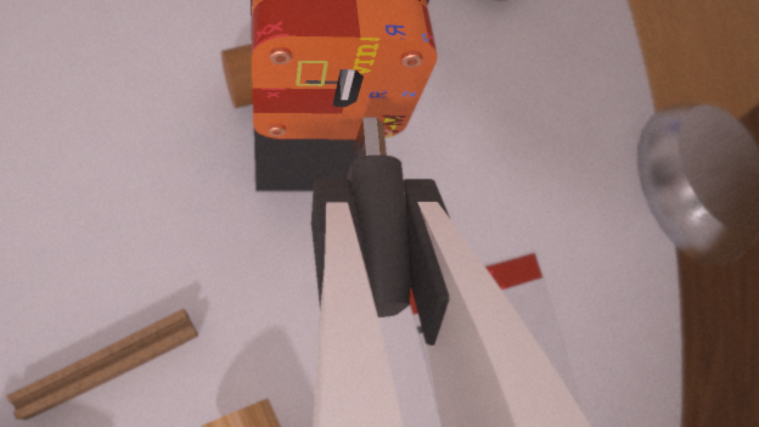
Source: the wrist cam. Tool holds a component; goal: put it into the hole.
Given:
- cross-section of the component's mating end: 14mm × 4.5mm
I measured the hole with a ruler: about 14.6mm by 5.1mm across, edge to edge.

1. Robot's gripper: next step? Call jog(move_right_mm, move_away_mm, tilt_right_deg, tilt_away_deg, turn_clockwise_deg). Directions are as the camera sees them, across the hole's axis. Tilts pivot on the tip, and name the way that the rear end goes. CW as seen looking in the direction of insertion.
jog(-3.4, -3.2, 0, 0, 0)

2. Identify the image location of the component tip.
(368, 132)

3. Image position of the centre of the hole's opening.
(348, 89)

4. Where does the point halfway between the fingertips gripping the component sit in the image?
(372, 202)

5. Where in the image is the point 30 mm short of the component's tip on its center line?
(378, 275)

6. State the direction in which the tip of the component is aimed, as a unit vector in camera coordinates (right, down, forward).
[0.00, -0.93, 0.37]

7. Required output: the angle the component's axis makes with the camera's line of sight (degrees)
63 degrees

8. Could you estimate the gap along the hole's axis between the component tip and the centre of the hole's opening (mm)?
9.0 mm

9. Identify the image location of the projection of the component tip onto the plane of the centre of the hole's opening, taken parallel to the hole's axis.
(364, 95)

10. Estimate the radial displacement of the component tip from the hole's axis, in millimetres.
4.6 mm
